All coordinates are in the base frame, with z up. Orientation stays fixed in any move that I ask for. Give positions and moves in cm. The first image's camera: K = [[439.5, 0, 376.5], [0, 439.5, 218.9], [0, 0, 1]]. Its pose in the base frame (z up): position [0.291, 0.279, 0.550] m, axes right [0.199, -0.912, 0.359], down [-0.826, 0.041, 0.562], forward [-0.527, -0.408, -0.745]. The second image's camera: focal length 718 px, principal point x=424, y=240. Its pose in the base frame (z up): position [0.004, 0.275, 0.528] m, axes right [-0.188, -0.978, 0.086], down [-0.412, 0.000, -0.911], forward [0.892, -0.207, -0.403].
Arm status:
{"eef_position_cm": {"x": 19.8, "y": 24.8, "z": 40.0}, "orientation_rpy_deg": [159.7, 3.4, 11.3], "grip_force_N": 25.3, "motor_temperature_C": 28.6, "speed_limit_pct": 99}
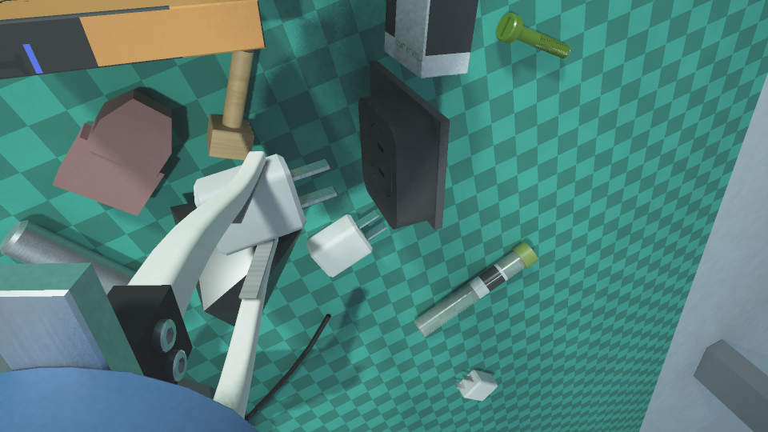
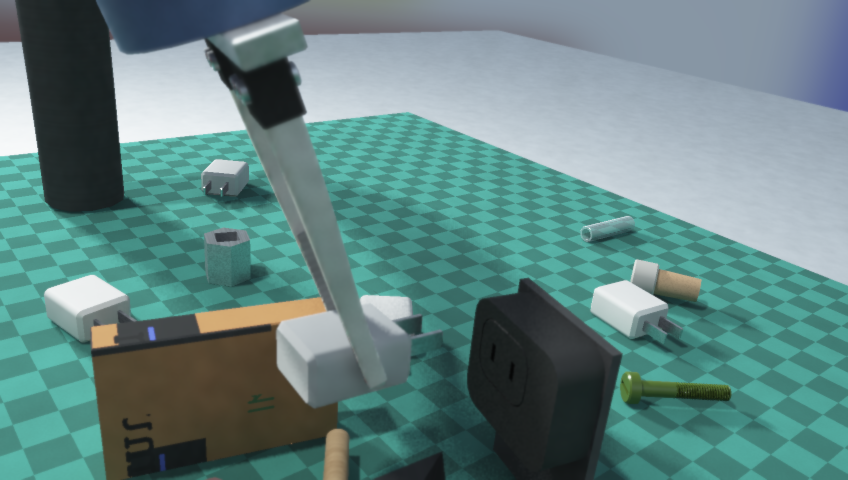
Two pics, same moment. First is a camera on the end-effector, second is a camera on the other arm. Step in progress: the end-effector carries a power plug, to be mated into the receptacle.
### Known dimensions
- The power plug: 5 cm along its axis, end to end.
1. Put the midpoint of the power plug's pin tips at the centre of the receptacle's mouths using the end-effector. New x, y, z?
{"x": 19.9, "y": 22.1, "z": 38.6}
